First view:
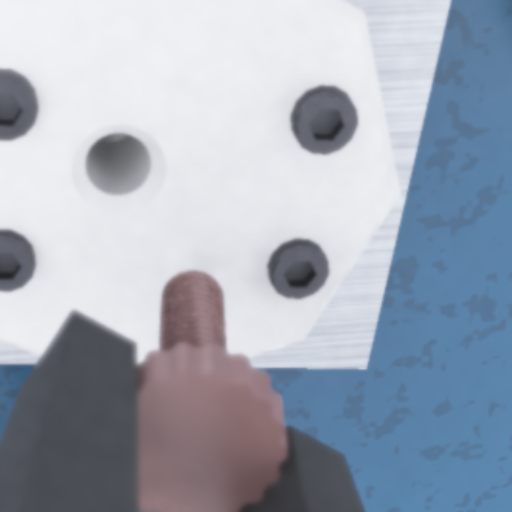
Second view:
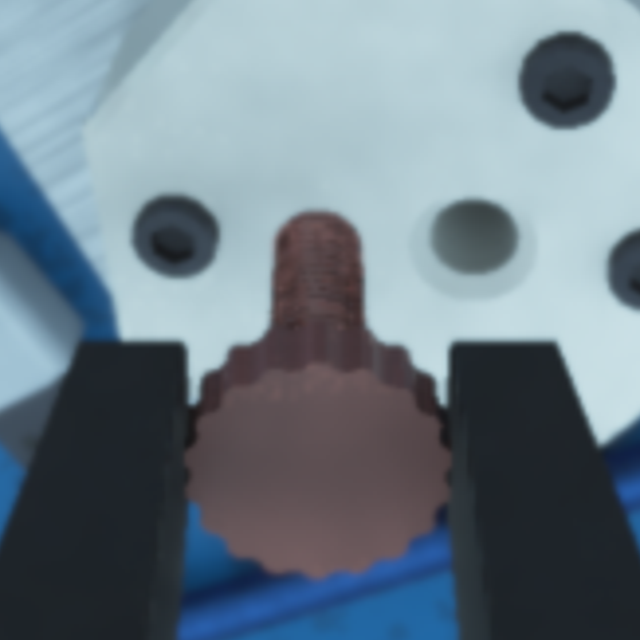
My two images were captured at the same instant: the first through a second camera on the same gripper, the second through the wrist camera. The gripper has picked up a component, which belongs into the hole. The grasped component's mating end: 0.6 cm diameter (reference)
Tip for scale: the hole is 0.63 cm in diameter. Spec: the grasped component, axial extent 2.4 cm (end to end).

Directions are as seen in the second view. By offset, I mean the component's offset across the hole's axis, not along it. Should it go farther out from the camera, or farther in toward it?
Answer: Farther out from the camera, 3.5 mm.

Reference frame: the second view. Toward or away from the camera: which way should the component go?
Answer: Away from the camera

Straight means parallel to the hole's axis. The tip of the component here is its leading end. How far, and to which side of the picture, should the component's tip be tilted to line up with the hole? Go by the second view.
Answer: 6° to the right

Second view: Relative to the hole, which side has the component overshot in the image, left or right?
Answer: Left

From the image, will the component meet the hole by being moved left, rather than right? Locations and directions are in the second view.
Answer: No

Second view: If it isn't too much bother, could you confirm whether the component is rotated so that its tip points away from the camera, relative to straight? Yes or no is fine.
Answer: Yes
